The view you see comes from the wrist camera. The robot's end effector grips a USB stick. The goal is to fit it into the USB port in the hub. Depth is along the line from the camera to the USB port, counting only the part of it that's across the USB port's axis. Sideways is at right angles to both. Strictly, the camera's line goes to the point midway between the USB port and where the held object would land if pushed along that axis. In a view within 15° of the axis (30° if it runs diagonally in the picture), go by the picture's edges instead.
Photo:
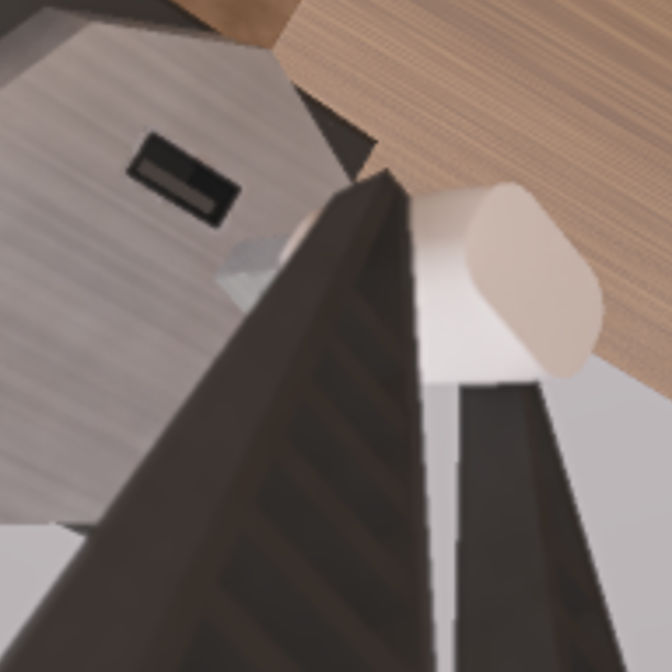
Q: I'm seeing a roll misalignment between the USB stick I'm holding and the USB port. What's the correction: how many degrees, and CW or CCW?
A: 16° CCW
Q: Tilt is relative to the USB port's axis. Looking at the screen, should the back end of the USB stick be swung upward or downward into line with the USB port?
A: downward
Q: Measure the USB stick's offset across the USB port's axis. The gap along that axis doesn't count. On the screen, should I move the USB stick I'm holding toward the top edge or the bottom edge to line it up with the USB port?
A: top
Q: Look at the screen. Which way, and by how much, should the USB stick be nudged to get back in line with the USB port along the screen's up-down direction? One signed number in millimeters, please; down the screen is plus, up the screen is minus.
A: -6.1 mm
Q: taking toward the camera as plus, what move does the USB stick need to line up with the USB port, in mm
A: +5.9 mm
